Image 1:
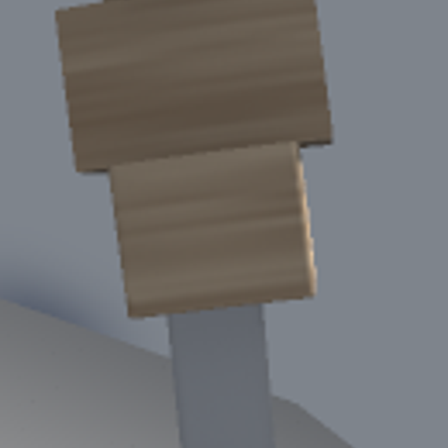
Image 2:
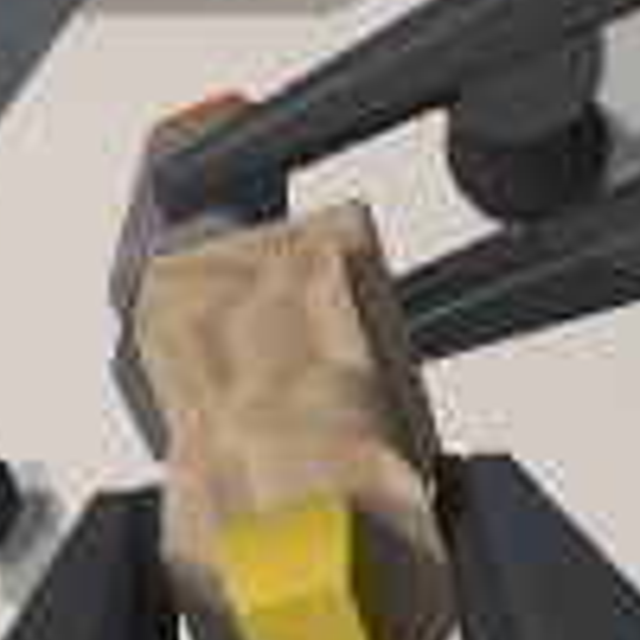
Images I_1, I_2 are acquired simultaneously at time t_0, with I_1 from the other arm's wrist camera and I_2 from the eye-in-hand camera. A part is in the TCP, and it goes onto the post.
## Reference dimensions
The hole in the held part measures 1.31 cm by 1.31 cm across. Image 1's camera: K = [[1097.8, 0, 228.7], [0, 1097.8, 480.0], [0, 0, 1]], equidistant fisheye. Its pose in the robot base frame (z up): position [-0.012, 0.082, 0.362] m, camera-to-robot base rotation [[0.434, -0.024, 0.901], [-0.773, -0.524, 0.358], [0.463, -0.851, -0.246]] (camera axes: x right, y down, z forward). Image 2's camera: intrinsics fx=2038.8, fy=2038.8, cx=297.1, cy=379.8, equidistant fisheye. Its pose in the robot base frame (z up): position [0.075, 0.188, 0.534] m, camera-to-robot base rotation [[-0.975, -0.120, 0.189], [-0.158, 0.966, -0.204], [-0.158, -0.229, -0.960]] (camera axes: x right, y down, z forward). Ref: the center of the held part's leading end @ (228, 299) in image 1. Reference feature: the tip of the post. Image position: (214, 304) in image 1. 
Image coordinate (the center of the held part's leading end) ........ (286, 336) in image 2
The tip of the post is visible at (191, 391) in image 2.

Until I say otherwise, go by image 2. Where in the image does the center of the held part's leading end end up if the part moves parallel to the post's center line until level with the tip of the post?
(286, 332)
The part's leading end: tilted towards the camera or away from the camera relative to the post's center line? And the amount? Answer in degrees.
2 degrees towards
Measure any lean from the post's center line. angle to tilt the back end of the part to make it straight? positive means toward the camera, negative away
+2°
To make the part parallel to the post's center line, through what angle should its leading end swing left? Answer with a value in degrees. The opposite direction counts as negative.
-1
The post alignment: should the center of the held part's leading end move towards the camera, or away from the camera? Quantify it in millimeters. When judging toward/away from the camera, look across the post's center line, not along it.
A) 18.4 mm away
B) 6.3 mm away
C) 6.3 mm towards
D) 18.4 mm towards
B
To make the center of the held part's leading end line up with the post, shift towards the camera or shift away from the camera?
away
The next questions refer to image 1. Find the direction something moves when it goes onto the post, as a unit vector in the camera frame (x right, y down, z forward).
[0.09, 0.97, 0.24]
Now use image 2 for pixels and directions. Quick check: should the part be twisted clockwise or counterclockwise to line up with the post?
counterclockwise
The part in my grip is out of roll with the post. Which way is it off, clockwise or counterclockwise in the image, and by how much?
Clockwise, by 6°.
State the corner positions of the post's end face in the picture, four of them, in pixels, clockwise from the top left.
(103, 358), (225, 307), (278, 423), (158, 472)
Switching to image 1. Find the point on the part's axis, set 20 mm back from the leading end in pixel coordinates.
(207, 143)
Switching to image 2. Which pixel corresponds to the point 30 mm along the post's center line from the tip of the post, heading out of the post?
(180, 505)
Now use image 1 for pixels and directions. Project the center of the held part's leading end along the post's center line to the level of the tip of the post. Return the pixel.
(229, 309)
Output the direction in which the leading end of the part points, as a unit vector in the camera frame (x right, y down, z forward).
[0.13, 0.96, 0.25]
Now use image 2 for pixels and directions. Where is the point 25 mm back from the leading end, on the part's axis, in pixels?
(296, 431)
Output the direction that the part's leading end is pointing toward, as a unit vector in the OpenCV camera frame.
[-0.04, -0.34, 0.94]
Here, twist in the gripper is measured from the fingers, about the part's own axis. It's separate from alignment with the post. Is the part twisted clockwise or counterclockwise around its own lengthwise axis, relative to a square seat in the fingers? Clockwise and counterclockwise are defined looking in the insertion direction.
counterclockwise
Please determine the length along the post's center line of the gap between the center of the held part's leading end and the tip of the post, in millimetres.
1.3
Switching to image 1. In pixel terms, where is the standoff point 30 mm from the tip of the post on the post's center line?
(193, 86)
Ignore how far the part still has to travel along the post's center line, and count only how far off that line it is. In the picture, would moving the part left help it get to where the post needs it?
Yes
